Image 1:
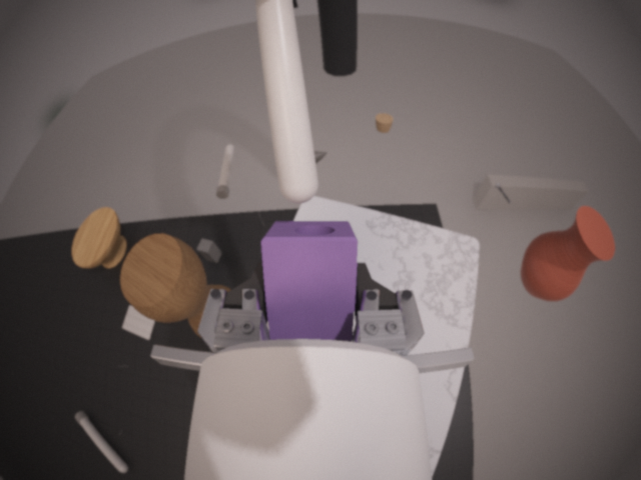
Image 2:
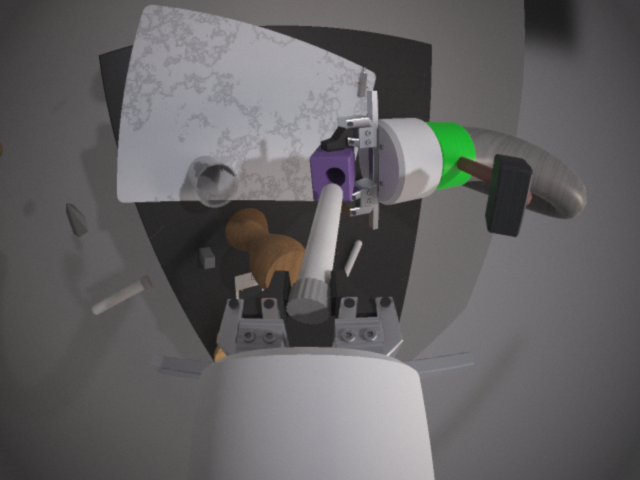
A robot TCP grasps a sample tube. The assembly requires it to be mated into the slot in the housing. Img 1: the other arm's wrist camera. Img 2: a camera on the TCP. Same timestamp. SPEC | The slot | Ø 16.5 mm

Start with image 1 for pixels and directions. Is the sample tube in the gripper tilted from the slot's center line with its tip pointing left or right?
right
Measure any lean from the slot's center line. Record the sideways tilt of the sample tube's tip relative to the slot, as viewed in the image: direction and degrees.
Right, 8°
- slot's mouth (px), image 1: (314,229)
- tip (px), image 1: (301,202)
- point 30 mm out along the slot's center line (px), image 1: (314,156)
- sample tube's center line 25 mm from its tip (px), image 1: (292,141)
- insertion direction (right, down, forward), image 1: [0.00, 0.96, 0.28]
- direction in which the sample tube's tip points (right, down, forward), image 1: [0.13, 0.95, 0.30]
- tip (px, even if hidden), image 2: (332,189)
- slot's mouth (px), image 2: (334,177)
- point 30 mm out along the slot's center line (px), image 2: (329,191)
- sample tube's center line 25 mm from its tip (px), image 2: (329,207)
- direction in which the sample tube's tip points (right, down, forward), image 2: [0.14, -0.63, 0.77]
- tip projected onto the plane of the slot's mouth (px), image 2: (334,184)
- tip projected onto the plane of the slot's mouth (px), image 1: (301,229)
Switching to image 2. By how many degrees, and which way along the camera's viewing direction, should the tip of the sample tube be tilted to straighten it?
7° away from the camera
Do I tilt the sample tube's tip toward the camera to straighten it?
No.
